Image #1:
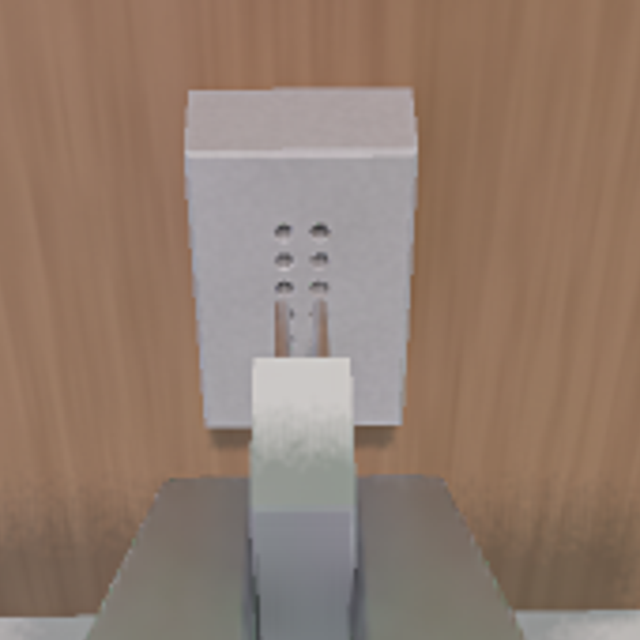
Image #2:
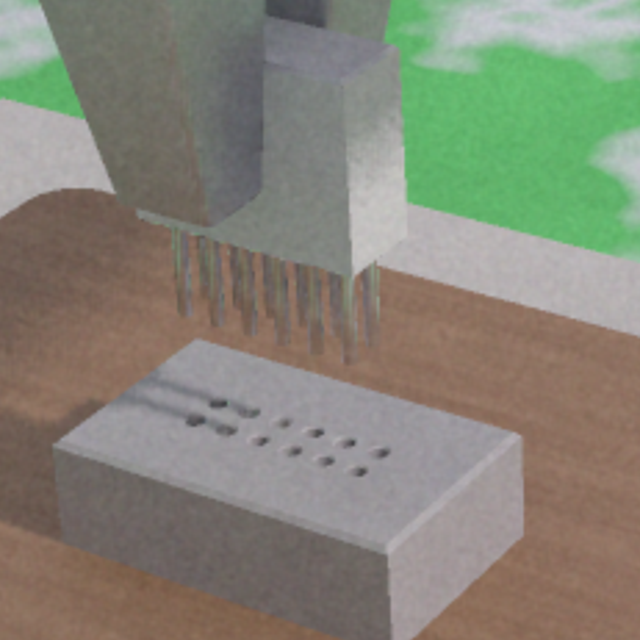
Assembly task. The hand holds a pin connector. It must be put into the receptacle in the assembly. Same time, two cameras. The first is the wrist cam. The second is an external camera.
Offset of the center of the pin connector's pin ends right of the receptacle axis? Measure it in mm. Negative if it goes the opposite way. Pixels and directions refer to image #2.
0
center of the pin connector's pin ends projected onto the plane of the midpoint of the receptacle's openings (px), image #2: [285, 435]
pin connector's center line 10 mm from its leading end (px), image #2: [268, 187]
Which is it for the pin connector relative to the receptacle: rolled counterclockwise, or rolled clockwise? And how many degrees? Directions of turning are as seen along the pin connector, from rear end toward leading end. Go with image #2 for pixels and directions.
0.0 deg
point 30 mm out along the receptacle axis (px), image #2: [256, 7]
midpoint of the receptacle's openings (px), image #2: [285, 435]
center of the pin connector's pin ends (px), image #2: [278, 328]
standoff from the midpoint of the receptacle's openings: 8 mm
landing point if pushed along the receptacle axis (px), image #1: [301, 303]
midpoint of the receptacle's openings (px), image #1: [302, 303]
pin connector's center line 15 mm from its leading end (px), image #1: [303, 535]
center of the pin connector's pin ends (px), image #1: [302, 375]
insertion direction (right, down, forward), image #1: [-0.01, -0.72, 0.69]
